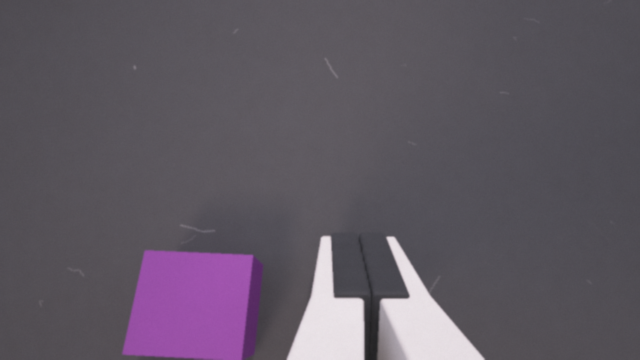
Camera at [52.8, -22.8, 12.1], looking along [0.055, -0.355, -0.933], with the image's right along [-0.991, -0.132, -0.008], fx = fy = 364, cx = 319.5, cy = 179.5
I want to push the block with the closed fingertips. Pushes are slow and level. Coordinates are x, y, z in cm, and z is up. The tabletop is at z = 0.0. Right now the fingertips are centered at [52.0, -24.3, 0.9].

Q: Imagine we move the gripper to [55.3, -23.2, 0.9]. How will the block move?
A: It slides along with almost no turn.

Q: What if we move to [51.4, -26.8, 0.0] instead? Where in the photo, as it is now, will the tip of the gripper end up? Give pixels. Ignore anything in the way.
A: [377, 205]

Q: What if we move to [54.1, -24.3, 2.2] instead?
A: [280, 256]
